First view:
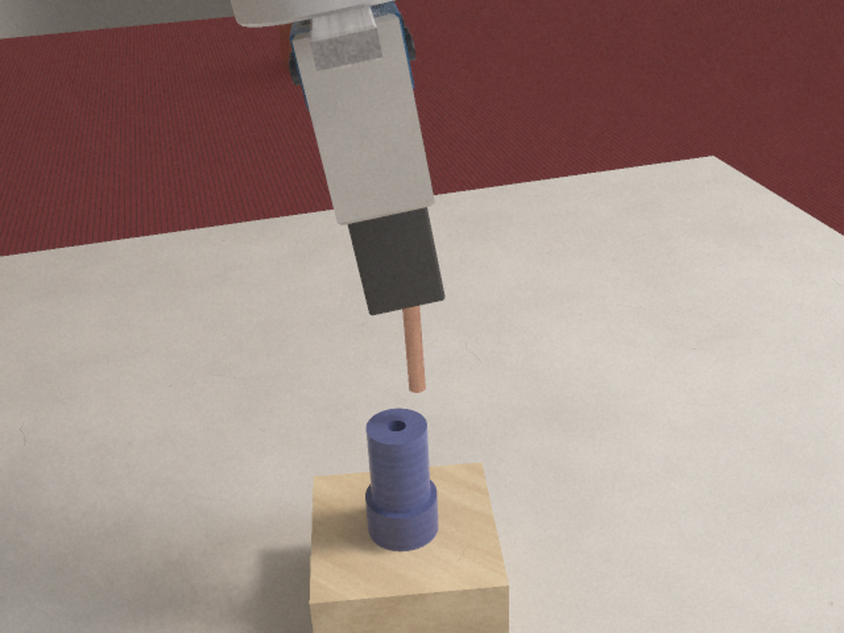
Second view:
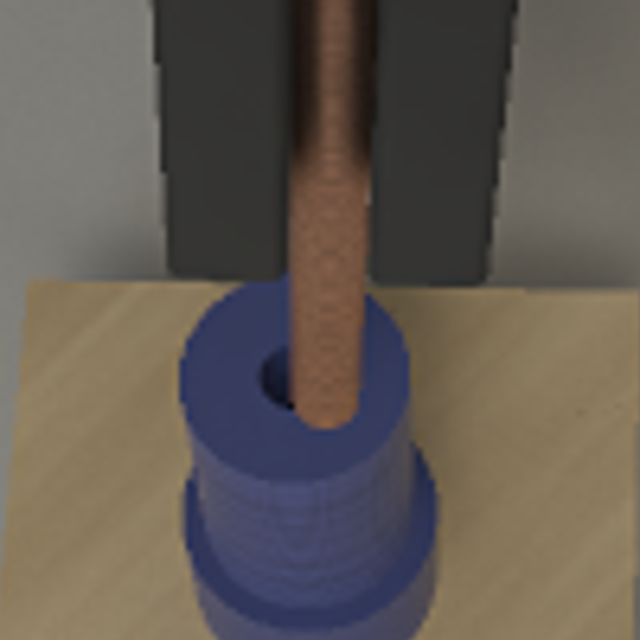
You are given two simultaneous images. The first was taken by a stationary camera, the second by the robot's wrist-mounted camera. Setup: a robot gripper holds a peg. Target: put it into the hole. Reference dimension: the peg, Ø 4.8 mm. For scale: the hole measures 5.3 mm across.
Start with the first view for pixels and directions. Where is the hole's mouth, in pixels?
(396, 425)
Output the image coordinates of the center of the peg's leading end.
(417, 388)
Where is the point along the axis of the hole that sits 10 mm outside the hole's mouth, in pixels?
(394, 396)
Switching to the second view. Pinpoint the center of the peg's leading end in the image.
(325, 397)
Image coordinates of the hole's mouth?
(294, 376)
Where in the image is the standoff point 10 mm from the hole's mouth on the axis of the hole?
(287, 313)
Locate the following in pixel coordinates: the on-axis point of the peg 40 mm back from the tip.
(333, 75)
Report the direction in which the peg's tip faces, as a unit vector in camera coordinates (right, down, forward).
[0.02, 0.31, 0.95]
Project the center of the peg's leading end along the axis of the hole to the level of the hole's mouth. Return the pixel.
(331, 458)
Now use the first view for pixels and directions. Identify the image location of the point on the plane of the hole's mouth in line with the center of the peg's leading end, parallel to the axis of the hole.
(419, 417)
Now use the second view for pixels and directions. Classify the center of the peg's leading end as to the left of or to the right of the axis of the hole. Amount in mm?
right, 2 mm
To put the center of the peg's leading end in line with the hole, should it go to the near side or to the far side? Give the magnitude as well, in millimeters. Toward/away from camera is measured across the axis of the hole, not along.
far side, 7 mm
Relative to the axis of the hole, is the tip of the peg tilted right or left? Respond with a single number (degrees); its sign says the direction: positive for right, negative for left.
-3
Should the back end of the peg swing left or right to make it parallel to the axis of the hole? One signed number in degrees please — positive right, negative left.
-3
